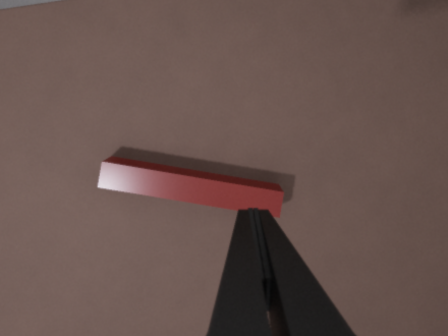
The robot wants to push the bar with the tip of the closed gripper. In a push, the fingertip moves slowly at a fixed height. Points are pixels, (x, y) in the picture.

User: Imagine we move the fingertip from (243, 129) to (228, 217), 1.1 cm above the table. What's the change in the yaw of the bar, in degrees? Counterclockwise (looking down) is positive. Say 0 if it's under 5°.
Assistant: -30
